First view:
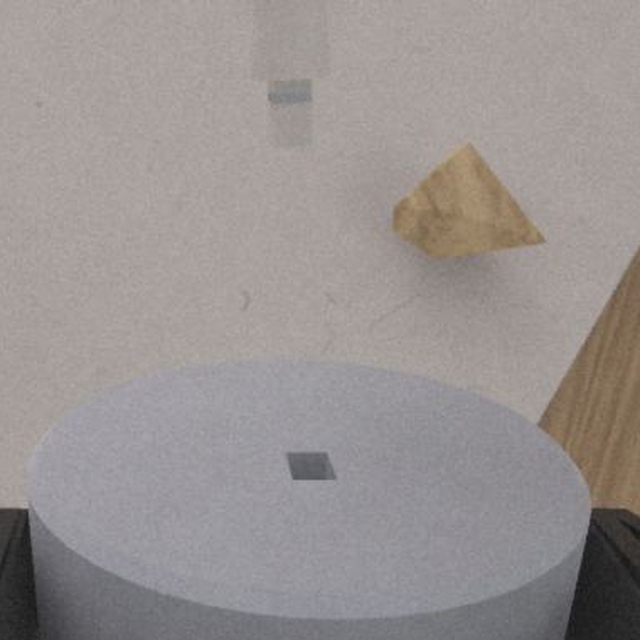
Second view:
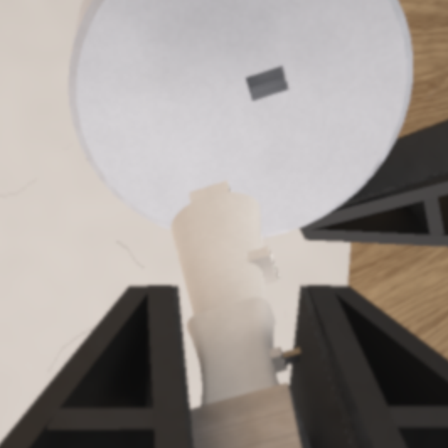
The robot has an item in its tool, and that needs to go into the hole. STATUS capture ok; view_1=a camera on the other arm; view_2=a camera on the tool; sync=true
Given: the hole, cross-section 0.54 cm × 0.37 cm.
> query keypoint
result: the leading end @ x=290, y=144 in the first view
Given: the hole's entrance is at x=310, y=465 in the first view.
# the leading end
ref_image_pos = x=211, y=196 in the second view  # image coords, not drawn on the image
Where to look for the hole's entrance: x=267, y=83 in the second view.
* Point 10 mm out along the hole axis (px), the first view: x=317, y=355
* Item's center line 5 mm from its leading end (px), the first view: x=289, y=81
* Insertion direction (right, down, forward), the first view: [0.00, 0.90, 0.43]
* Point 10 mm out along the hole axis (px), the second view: x=277, y=109
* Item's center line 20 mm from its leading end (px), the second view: x=226, y=296
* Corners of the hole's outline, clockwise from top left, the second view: x=245, y=77, x=282, y=65, x=289, y=89, x=252, y=101
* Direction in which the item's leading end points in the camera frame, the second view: [-0.02, -0.55, 0.84]
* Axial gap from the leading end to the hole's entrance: 25.2 mm
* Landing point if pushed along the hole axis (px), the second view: x=197, y=117
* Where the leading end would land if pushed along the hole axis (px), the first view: x=278, y=416

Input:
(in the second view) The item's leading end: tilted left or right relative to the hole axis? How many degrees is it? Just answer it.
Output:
1.4 degrees right

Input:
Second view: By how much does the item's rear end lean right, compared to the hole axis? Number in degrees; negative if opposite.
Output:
-1.4

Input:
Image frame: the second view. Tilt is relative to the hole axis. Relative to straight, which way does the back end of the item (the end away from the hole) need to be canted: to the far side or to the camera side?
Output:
Camera side

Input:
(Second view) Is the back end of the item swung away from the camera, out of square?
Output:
Yes

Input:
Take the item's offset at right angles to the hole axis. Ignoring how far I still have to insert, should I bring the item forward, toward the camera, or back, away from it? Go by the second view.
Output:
I should bring it forward.

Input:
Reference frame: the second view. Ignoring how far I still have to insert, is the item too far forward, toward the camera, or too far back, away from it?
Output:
It's too far back.

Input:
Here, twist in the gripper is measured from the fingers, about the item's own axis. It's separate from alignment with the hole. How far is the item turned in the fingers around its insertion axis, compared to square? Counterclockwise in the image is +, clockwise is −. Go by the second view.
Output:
20.5°

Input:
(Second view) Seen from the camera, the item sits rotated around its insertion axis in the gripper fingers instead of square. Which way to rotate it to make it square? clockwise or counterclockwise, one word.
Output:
clockwise

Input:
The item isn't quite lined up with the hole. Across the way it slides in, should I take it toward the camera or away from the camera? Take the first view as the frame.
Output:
toward

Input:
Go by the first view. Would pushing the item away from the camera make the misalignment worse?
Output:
Yes
